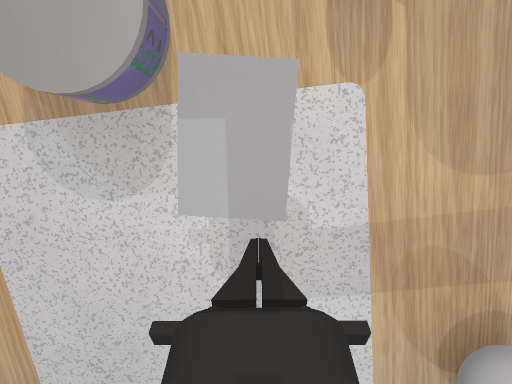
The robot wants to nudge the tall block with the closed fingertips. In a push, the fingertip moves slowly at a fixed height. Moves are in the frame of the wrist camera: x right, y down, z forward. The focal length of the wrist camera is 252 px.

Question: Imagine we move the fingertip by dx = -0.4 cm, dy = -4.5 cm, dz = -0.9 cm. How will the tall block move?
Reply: It slides along with almost no turn.

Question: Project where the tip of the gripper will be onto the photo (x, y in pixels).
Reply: (250, 167)

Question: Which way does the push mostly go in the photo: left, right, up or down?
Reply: up

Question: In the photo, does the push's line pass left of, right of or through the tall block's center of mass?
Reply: Through it

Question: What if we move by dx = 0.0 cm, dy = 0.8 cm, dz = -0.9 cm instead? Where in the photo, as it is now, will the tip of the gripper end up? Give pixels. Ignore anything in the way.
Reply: (258, 264)

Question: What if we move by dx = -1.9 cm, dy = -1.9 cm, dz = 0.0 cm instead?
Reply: (227, 212)
